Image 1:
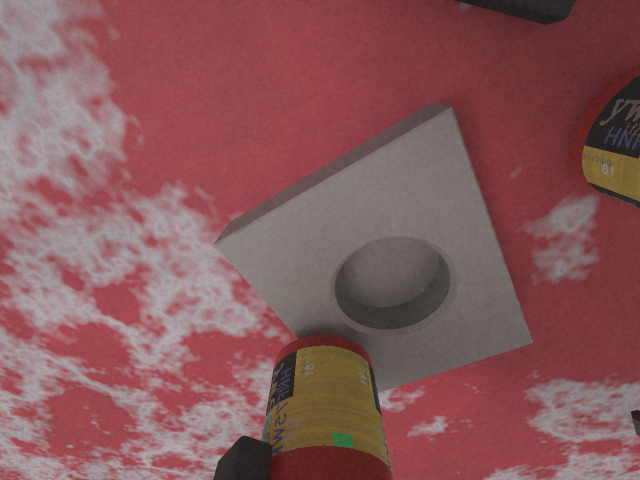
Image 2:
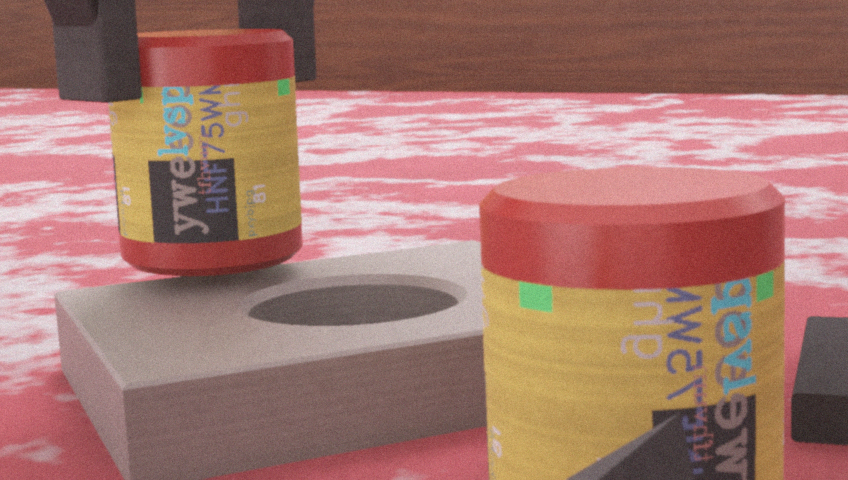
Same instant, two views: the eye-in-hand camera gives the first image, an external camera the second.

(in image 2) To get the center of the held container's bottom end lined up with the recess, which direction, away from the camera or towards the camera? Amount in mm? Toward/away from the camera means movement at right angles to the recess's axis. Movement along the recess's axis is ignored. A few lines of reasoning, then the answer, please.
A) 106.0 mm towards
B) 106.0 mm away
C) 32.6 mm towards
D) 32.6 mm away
Image 2: leading end at (213, 257), recess at (352, 297)
Image 1: leading end at (322, 365), recess at (392, 291)
Let g be the gap along the axis, d the offset away from image 2's camera, and s the offset to the right in image 2
s ≈ -28.1 mm
In image 2 it looks 10.5 mm out along the axis: 0.98 g + 0.22 d + 0.01 s = 10.5
In image 1 it looks -35.4 mm across the axis (right is positive): -1.0 d + 0.1 s = -35.4
Solving: g = 3.7 mm, d = 32.6 mm
So: C

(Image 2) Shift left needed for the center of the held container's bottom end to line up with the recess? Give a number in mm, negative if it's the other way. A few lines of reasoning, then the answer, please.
Leading end at (213, 257), recess at (352, 297)
Gap along the axis ≈ 3.8 mm
Pushed straight in, it lands at (214, 274)
Its miss has a component of 136.1 px left
Scale that way ≈ 4.84 px/mm
Offset = 136.1 / 4.84 = 28.1 mm
So: -28.1

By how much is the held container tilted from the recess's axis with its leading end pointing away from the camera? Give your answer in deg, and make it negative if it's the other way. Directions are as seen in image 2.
1

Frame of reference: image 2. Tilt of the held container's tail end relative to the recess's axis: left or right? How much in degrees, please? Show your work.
Leading end at (213, 257)
30 mm back along its center line: (204, 120)
If it were straight, that would be at (202, 120)
The difference has a component of 1.8 px right
At about 4.72 px/mm, that's 1.8 / 4.72 = 0.4 mm
Its tail end leans asin(0.4 / 30) = 1° that way, so its leading end points left
So: Right, 1 deg
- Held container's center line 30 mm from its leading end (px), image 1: (323, 448)
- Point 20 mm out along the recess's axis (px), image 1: (406, 335)
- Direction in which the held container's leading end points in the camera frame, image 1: [0.00, -0.47, 0.88]
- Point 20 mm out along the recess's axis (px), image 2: (347, 197)
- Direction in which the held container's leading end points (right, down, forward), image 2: [0.03, 0.98, 0.20]
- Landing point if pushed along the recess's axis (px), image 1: (323, 357)
